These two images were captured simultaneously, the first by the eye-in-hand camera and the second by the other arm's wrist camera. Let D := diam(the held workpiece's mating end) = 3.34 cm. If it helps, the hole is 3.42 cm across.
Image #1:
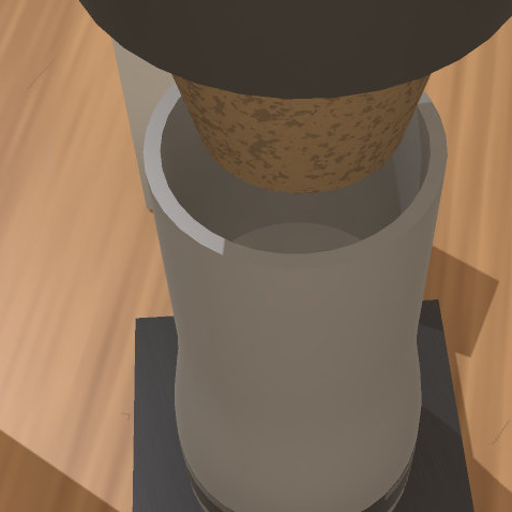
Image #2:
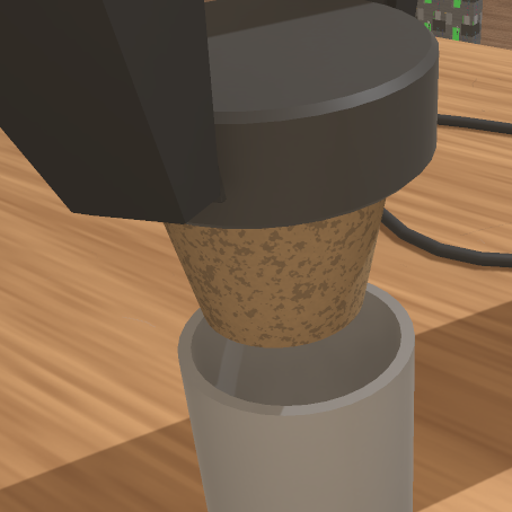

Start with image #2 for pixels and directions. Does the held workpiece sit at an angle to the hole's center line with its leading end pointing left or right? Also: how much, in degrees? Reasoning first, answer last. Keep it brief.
Leading end at (283, 298)
30 mm back along its center line: (265, 118)
If it were straight, that would be at (265, 118)
The difference has a component of 0.0 px left
At about 7.31 px/mm, that's 0.0 / 7.31 = 0.0 mm
Its back end leans asin(0.0 / 30) = 0° that way
=> 0°
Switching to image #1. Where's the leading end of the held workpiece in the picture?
(301, 110)
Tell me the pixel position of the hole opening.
(295, 143)
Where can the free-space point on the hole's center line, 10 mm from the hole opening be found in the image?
(295, 87)
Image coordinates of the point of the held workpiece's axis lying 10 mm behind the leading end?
(301, 48)
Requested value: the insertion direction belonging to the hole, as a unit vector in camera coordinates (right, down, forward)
[-0.01, 0.54, 0.84]
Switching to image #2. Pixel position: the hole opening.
(296, 335)
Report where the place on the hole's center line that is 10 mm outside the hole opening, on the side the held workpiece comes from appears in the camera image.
(291, 284)
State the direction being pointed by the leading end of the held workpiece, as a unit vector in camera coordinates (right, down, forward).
[0.05, 0.81, 0.59]
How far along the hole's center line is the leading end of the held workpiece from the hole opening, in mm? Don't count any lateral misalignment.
7.5 mm
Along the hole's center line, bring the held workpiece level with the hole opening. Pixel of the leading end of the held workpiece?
(286, 336)
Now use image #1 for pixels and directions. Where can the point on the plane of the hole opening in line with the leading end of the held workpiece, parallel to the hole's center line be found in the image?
(301, 151)
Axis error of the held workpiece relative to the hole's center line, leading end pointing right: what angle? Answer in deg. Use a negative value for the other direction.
0
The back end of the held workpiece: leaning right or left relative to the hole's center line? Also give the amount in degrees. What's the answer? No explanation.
0°
